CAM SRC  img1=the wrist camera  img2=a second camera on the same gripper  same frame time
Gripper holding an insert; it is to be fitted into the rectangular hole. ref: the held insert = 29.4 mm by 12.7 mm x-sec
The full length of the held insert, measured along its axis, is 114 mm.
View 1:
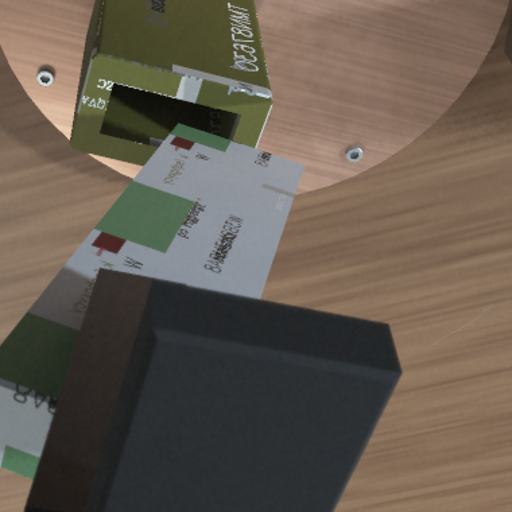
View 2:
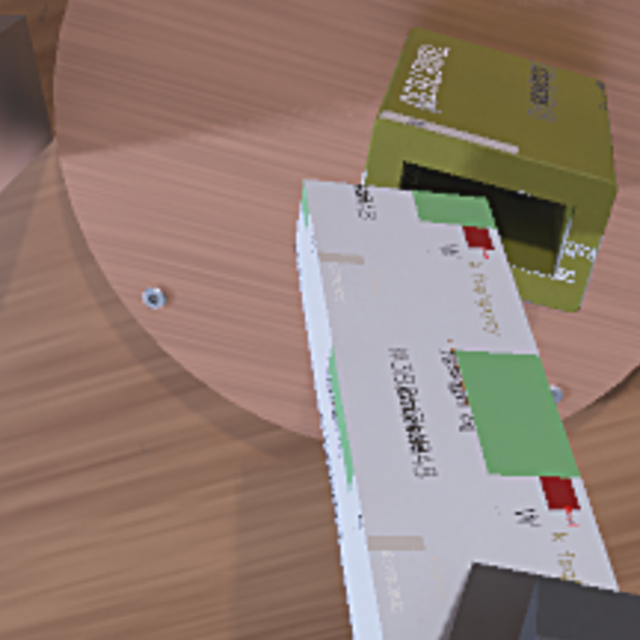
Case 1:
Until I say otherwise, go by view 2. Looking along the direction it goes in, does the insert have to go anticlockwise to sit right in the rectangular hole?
No

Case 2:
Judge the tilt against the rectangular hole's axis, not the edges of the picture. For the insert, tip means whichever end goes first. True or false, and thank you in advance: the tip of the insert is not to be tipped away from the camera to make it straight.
False

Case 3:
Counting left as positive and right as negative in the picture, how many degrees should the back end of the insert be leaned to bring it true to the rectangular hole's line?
16°

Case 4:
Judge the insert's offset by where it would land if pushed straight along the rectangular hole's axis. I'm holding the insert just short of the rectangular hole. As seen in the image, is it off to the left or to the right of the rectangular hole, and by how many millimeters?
To the left, 15 mm

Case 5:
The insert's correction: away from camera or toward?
Away from the camera.
